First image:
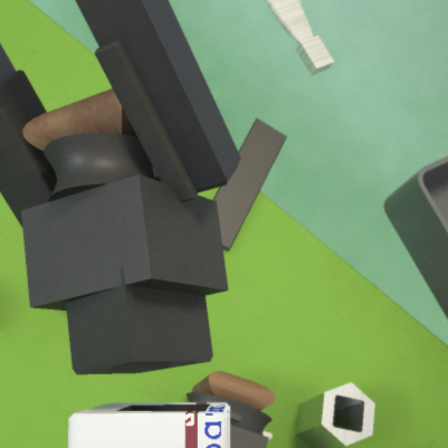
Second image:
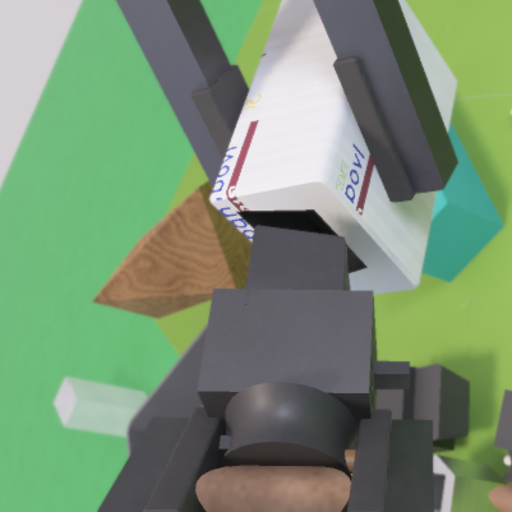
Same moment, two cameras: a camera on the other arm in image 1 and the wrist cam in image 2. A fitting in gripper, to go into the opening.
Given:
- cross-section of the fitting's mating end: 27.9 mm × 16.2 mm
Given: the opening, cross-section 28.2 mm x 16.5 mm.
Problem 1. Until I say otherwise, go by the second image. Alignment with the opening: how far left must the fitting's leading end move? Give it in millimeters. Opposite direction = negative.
+0.8

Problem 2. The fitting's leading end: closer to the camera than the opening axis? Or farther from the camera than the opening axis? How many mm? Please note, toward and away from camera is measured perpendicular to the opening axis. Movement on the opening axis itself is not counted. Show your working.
The second image: tip at [306, 264], opening at [308, 245]
The first image: tip at [141, 367], opening at [166, 407]
Let g be the gap along the axis, d the offset away from the second image's camera, and s the offset to the right in the second image
s ≈ 0.8 mm
In the second image it looks 3.7 mm out along the axis: 0.86 g + 0.51 d = 3.7
In the first image it looks -4.8 mm across the axis (right is positive): 0.72 d - 0.69 s = -4.8
Solving: g = 7.8 mm, d = -5.9 mm
=> 5.9 mm closer

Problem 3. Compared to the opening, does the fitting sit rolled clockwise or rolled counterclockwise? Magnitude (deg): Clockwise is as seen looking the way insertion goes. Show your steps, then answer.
Across its tip, its midline runs from [266, 263] to [346, 264]
Matched to the opening, that would run from [273, 273] to [341, 254]
So it's rolled about 28° clockwise
=> 28° clockwise

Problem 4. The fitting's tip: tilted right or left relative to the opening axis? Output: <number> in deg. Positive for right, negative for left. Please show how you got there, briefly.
Tip at [306, 264]
30 mm back along its center line: [292, 412]
If it were straight, that would be at [266, 410]
The difference has a component of 26.0 px right
At about 5.79 px/mm, that's 26.0 / 5.79 = 4.5 mm
Its tail end leans asin(4.5 / 30) = 9° that way, so its tip points left
=> -9
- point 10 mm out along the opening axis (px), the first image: [166, 356]
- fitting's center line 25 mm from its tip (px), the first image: [126, 242]
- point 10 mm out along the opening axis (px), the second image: [296, 287]
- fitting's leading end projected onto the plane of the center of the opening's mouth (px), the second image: [315, 231]
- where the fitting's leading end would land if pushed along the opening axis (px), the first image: [140, 409]

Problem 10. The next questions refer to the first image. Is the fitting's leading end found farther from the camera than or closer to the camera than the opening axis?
closer

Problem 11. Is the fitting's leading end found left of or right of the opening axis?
left
